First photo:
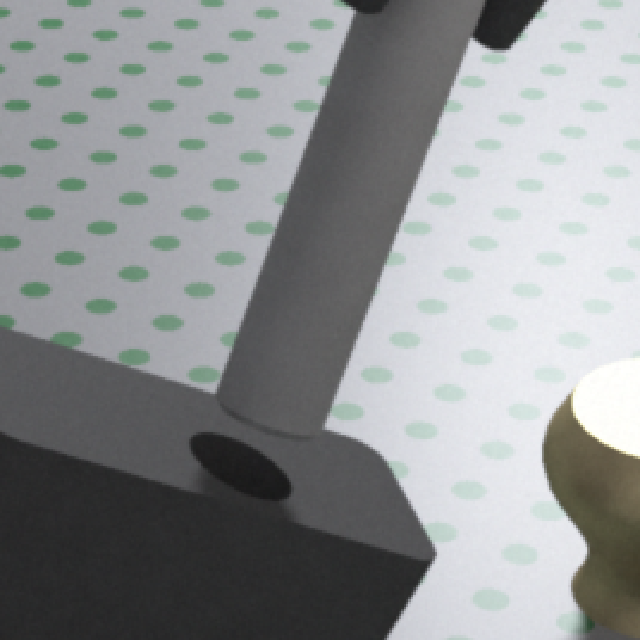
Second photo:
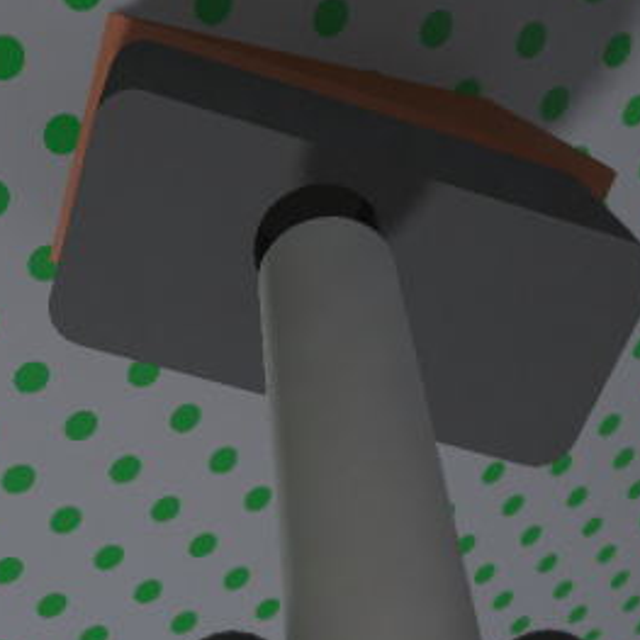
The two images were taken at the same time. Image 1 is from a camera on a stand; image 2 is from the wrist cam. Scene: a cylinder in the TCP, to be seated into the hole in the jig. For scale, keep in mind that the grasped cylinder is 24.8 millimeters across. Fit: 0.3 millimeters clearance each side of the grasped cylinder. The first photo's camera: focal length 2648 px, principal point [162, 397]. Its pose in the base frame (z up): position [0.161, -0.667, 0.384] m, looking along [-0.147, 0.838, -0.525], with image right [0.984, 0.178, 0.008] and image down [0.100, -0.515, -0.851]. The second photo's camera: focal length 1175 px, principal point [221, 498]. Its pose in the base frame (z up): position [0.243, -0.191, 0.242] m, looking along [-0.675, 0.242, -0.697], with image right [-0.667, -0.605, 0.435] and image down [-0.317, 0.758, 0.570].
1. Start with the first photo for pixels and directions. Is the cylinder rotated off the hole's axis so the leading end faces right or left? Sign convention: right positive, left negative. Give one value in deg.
8

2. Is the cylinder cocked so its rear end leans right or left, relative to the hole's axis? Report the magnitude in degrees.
left, 8 deg

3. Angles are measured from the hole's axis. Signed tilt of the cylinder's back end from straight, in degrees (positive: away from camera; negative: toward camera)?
+8°

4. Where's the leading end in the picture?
[265, 421]

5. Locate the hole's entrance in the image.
[241, 466]

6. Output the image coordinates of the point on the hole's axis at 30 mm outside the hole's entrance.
[303, 354]

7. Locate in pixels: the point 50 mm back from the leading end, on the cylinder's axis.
[344, 207]

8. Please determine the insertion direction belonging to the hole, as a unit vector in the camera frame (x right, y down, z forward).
[-0.44, 0.81, 0.39]

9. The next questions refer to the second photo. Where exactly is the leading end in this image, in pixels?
[326, 272]

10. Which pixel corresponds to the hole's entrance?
[319, 249]

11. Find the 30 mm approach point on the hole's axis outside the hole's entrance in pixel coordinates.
[335, 308]

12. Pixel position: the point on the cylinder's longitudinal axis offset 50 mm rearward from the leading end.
[352, 450]

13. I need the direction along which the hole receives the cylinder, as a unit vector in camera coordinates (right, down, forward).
[-0.02, -0.52, 0.86]

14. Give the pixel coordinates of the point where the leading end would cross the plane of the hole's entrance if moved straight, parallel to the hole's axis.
[320, 249]

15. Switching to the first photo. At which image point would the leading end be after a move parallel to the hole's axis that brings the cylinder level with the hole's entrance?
[240, 466]

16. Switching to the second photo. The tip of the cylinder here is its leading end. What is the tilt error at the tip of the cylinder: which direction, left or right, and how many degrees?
Right, 3°

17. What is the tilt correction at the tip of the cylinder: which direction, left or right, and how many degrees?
Left, 3°
